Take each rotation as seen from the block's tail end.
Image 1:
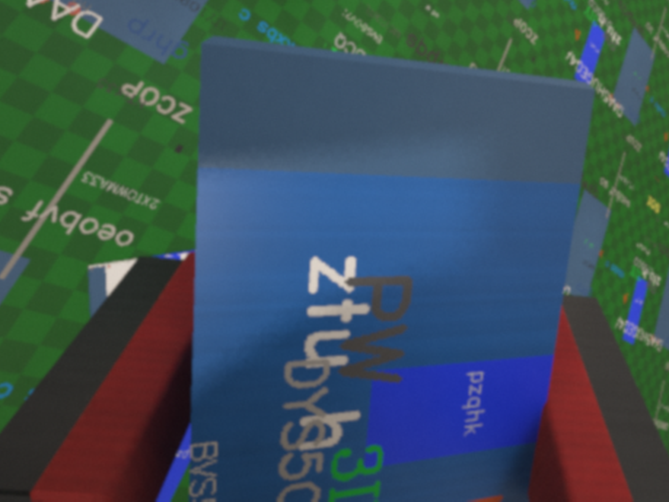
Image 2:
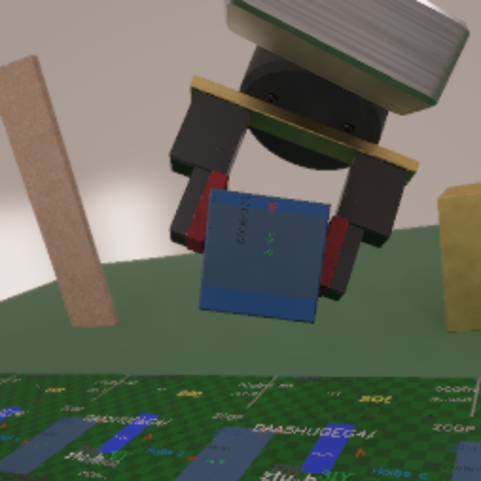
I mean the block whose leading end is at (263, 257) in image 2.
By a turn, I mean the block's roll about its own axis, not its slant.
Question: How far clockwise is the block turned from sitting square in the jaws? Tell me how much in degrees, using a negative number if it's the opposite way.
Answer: +13
